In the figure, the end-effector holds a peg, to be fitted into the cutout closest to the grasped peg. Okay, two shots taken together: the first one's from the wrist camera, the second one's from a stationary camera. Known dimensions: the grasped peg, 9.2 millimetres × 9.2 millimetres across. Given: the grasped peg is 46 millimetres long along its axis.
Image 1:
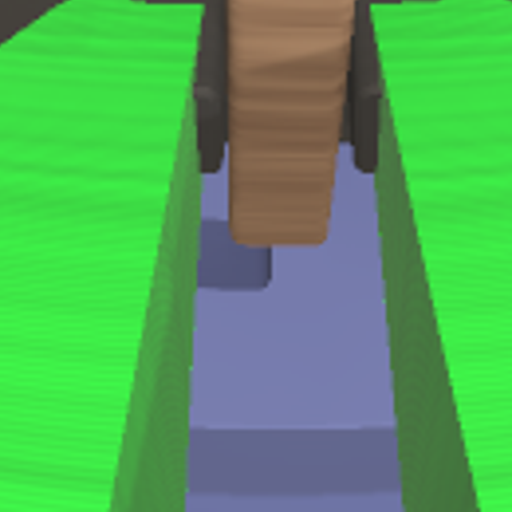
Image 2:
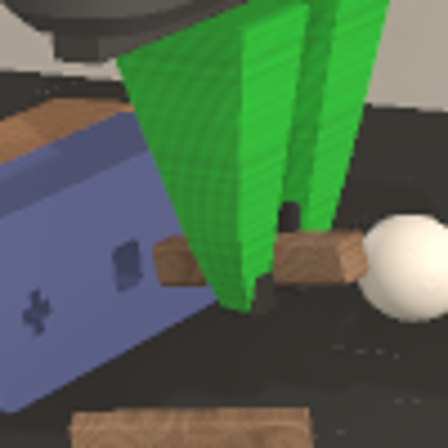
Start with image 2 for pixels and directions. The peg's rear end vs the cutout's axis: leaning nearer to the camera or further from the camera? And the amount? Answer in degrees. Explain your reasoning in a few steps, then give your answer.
If it were straight, the peg would be seen about 58° from end-on
It's seen about 54° from end-on
Its rear end leans 58 - 54 = 4° nearer to the camera, so its tip points further from the camera
So: nearer, 4°
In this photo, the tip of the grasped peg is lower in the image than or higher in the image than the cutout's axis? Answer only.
higher
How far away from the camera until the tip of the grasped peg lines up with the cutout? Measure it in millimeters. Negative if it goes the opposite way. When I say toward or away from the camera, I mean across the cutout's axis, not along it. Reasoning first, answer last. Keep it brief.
Image 2: tip at (166, 260), cutout at (127, 266)
Image 1: tip at (278, 208), cutout at (222, 254)
Let g be the gap along the axis, d the offset away from image 2's camera, and s the offset downward in image 2
s ≈ -2.2 mm
In image 2 it looks 7.9 mm out along the axis: 0.84 g + 0.55 d = 7.9
In image 1 it looks 5.6 mm across the axis (right is positive): -0.9 d + 0.43 s = 5.6
Solving: g = 14.2 mm, d = -7.3 mm
So: 7.3
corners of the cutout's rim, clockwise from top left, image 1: (177, 218), (271, 220), (271, 291), (170, 288)
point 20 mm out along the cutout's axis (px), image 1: (215, 136)
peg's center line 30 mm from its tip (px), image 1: (289, 6)
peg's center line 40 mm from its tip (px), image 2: (330, 257)
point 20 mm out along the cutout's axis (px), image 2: (207, 276)
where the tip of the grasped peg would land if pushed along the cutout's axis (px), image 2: (109, 253)
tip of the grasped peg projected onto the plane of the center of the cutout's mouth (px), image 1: (279, 287)
